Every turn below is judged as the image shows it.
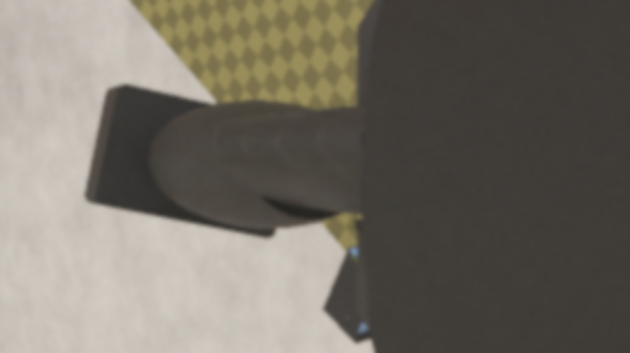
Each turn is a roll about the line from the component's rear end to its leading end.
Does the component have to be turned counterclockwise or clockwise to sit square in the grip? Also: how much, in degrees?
Counterclockwise, 11.9°

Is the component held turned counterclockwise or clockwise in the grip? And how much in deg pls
Clockwise, 11.9°
